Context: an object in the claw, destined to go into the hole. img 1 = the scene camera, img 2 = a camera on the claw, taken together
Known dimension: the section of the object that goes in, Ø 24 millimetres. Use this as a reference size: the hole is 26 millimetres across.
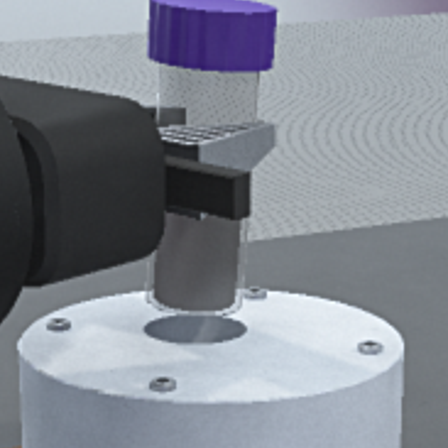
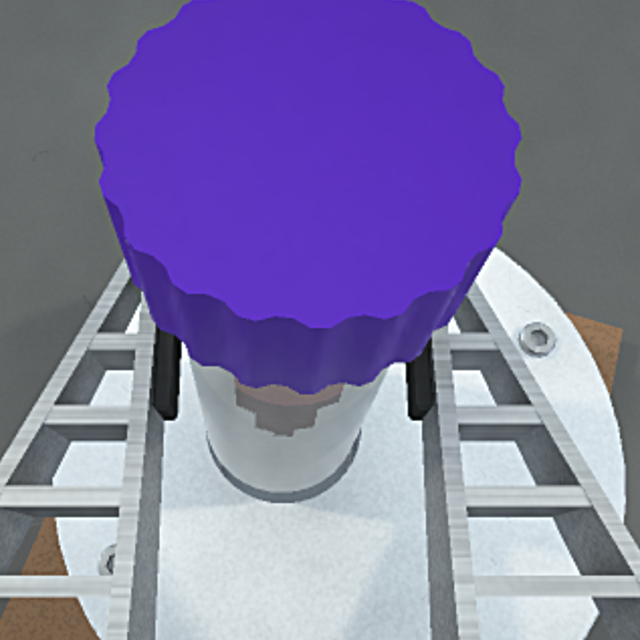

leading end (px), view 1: (193, 305)
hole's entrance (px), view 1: (195, 328)
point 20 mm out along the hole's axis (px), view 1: (194, 250)
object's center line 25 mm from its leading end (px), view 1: (200, 206)
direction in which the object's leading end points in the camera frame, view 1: [-0.09, 0.93, 0.35]
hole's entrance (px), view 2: (283, 423)
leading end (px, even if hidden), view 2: (281, 417)
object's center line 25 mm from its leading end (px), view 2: (286, 364)
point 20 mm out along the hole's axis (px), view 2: (282, 394)
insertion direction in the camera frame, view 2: [0.00, 0.35, 0.94]
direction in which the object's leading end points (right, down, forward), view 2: [-0.04, 0.41, 0.91]
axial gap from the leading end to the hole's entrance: 6.1 mm
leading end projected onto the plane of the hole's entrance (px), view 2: (282, 425)
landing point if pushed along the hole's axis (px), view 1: (193, 328)
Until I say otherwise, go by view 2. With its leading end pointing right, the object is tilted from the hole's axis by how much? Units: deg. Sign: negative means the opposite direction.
-2
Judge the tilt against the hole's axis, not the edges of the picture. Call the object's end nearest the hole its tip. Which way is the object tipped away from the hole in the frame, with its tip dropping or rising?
dropping
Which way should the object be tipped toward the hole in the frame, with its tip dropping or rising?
rising
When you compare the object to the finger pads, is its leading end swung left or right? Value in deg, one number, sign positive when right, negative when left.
-2
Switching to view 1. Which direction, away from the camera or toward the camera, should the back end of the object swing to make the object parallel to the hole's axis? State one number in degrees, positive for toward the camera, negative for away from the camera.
1
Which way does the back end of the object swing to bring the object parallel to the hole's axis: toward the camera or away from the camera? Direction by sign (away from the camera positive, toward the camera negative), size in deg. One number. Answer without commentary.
-1
